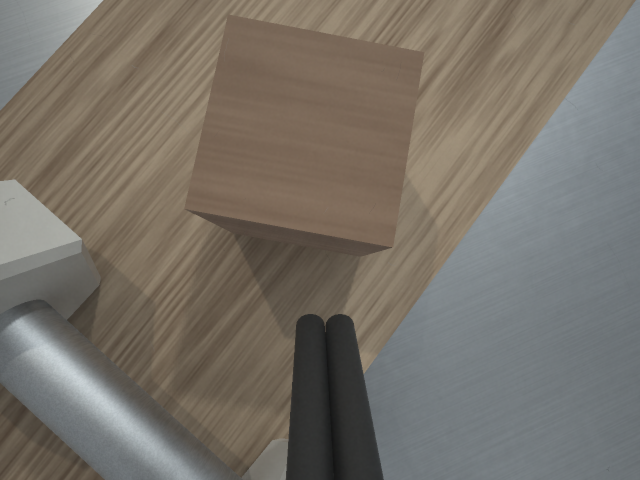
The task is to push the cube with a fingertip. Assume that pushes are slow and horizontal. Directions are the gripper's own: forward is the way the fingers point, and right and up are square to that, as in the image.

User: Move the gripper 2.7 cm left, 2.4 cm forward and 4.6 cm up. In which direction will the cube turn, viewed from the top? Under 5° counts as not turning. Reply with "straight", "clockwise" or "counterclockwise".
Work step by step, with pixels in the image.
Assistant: The push goes from (324, 337) to (236, 159).
In the image, it goes mostly up.
The center of mass is at (308, 161). Projected to the push's height, it's at (308, 135).
The push's line passes left of the center of mass.
Pushing up, left of the center of mass, turns it clockwise.
Answer: clockwise

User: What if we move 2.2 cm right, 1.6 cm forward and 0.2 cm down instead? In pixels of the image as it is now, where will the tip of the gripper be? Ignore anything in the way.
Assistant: (387, 312)

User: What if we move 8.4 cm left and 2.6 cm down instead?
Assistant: (51, 406)

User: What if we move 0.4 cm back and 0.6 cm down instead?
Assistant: (324, 362)

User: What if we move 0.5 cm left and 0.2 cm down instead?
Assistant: (308, 341)

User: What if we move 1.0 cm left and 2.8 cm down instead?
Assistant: (290, 409)

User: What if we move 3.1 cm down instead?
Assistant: (322, 415)

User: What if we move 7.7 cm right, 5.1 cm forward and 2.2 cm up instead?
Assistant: (509, 213)
